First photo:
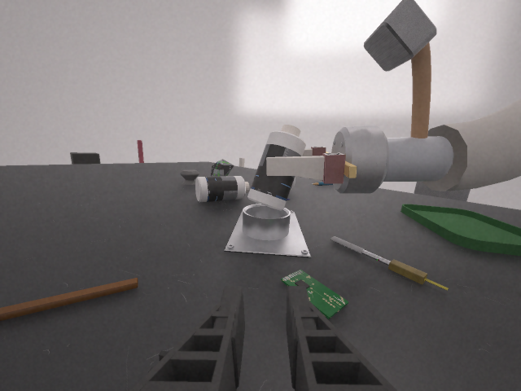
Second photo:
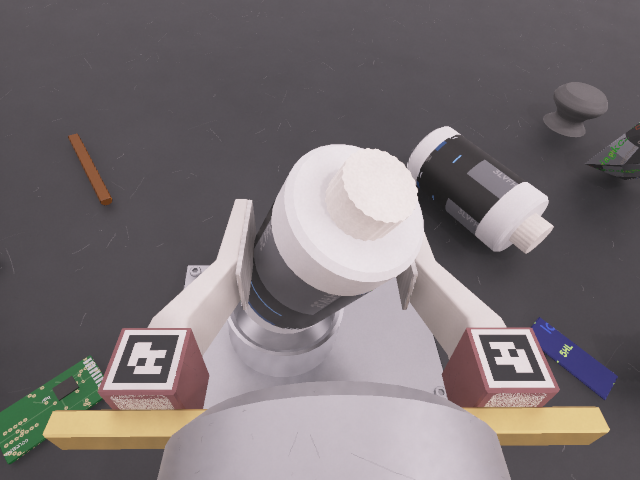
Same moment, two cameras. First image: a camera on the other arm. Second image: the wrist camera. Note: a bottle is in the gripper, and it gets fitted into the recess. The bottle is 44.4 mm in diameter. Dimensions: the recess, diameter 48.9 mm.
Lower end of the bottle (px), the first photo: (264, 204)
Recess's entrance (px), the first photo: (266, 210)
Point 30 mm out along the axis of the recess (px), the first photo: (268, 185)
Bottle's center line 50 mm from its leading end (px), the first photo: (279, 164)
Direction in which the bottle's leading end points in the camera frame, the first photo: [-0.33, 0.94, 0.01]
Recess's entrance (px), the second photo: (285, 299)
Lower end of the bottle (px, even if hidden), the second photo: (284, 286)
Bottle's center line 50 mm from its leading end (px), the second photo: (322, 246)
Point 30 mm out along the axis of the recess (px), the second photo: (288, 261)
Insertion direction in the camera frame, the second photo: [-0.10, 0.64, 0.76]
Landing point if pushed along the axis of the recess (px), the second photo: (283, 294)
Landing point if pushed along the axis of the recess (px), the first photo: (264, 210)

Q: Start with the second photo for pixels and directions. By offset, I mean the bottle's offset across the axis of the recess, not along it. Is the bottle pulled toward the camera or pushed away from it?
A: pushed

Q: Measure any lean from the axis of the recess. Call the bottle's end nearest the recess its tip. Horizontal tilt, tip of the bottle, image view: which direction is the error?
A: Left

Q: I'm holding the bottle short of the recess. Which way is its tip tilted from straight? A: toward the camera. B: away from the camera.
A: B

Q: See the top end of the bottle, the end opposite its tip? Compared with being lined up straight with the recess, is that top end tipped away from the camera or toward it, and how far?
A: Toward the camera, 15 degrees.
